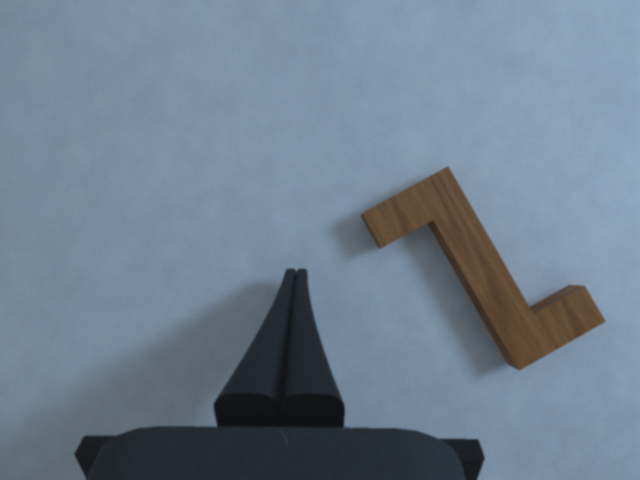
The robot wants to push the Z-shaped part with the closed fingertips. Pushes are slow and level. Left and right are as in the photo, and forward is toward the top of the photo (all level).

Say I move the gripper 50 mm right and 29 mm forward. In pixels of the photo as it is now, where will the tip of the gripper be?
(413, 214)

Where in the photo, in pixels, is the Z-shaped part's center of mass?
(478, 266)

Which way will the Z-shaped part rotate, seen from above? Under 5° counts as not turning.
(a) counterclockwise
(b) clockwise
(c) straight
b

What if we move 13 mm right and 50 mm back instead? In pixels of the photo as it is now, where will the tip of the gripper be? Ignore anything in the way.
(328, 402)

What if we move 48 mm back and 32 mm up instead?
(291, 426)

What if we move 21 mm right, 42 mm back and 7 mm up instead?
(348, 387)
